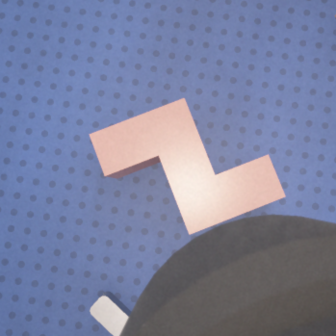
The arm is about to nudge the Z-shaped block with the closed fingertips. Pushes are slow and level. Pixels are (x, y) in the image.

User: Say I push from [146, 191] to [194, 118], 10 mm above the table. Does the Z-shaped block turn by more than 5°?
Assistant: Yes
